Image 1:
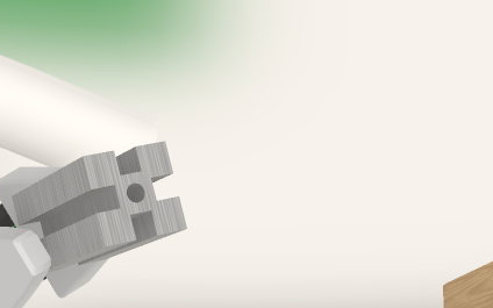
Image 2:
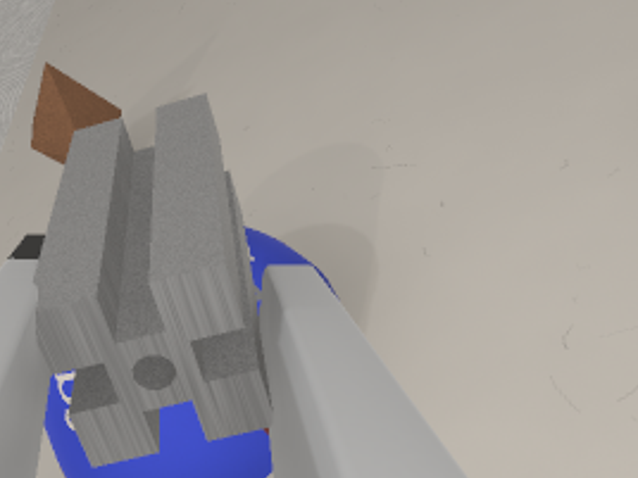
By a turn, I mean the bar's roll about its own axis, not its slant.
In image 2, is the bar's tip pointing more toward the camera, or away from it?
Away
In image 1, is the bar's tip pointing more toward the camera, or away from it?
Toward
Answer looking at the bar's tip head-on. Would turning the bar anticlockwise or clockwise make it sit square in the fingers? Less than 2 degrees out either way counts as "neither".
Anticlockwise
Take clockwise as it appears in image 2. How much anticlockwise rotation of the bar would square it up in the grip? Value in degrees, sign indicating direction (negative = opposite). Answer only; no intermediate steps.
-18
